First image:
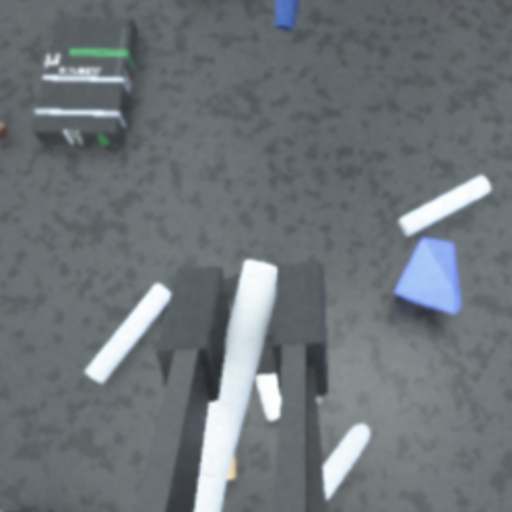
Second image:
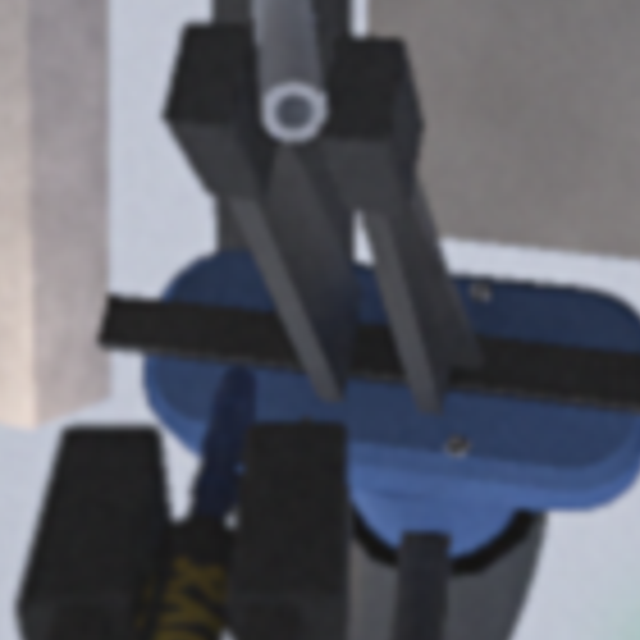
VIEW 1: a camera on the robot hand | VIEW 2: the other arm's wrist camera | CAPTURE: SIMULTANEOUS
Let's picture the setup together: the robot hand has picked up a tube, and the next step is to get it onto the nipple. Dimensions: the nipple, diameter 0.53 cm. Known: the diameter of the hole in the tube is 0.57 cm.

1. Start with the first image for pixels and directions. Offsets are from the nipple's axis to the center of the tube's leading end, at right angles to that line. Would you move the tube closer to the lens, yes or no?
Yes
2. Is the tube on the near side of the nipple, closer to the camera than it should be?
No
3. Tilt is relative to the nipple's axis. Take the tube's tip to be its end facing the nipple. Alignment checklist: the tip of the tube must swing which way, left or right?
left
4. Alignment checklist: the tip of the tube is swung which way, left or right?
right
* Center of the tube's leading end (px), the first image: (264, 265)
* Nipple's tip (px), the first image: (284, 27)
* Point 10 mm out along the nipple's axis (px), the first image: (279, 72)
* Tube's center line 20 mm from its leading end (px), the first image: (242, 348)
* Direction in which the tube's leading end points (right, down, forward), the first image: [0.26, -0.96, 0.00]
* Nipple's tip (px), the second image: (239, 381)
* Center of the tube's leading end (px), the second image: (294, 112)
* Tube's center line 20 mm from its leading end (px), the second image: (287, 51)
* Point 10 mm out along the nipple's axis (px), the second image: (251, 329)
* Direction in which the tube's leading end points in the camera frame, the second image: [0.12, 0.58, -0.80]
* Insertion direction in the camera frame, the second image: [-0.04, 0.59, -0.81]
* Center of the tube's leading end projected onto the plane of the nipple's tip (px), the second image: (241, 334)
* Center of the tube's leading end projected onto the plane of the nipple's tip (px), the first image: (289, 36)
